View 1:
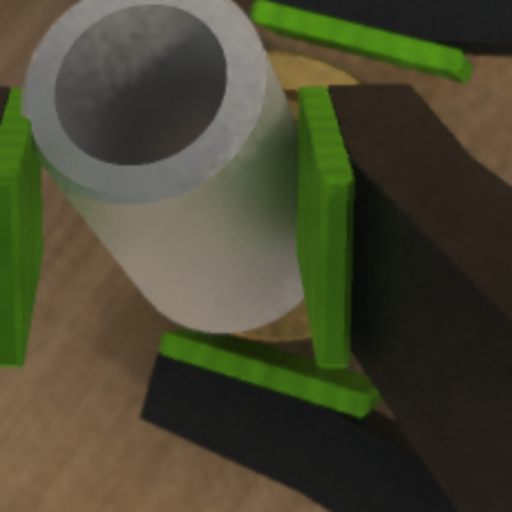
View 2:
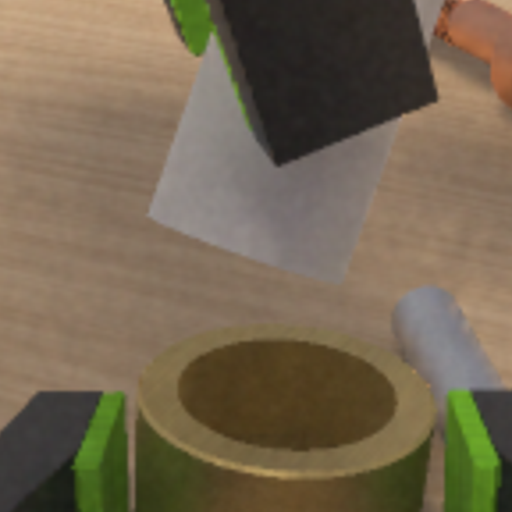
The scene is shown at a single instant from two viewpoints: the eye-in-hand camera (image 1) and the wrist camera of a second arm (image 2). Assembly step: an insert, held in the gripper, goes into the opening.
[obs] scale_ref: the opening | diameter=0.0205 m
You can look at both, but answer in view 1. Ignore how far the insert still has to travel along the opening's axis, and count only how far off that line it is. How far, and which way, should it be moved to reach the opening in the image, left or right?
5 mm right

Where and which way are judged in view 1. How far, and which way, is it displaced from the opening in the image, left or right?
5 mm left

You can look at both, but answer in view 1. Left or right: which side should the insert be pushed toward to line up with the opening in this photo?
right

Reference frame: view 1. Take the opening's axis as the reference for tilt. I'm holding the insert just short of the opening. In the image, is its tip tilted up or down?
Down

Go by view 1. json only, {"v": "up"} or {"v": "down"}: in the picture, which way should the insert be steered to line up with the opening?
{"v": "up"}

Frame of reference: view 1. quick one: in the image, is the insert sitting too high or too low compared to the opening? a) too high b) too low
b

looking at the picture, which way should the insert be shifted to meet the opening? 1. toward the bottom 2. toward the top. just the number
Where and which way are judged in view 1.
2

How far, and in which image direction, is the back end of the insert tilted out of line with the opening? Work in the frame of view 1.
14° to the left

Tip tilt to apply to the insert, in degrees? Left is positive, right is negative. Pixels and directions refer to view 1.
+14°

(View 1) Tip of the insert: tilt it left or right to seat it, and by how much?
Left by 14°
